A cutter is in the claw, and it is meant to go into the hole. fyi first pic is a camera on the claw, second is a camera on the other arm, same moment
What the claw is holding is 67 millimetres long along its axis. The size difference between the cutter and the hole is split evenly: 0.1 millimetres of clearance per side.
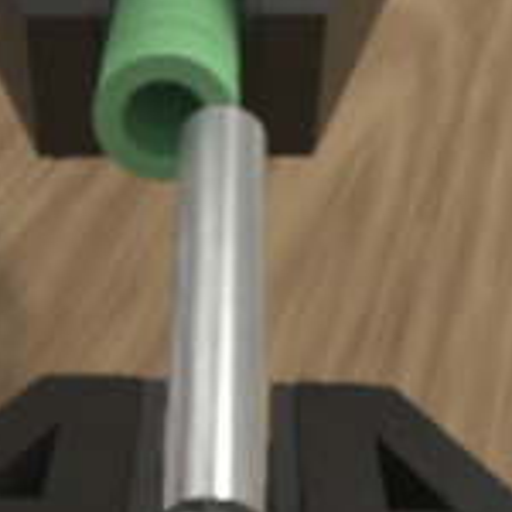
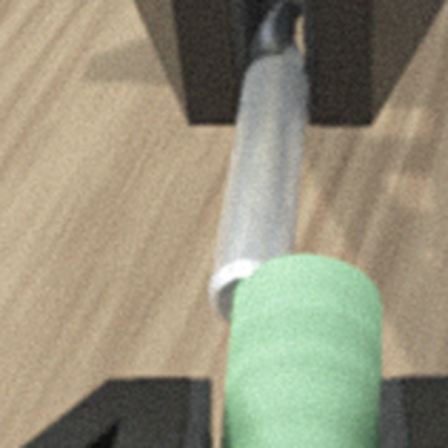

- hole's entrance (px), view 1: (164, 118)
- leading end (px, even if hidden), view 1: (222, 132)
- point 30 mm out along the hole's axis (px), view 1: (131, 413)
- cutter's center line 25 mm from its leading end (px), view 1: (213, 454)
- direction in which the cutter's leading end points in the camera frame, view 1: [0.02, -0.55, 0.84]
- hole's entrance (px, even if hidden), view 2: (308, 305)
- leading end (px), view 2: (249, 302)
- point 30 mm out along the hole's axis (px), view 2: (321, 12)
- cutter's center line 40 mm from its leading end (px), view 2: (283, 31)
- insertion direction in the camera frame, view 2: [-0.05, 0.62, -0.79]
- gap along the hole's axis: 0.06 cm
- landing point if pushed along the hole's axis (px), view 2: (248, 310)
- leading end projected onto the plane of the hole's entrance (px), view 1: (222, 128)
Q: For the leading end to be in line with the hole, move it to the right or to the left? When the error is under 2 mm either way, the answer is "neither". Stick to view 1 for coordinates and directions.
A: left
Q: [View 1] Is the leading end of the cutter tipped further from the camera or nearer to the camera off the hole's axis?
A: nearer
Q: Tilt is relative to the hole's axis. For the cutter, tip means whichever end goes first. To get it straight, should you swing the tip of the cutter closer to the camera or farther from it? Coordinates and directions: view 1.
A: farther
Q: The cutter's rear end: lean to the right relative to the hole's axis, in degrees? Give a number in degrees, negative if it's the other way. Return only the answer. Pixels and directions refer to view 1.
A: 1
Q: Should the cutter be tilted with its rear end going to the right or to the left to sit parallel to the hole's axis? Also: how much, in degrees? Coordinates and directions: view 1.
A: left, 1 deg
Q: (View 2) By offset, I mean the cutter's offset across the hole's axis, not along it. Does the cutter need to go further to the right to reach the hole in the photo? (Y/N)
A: Y
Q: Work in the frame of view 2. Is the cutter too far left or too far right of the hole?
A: left
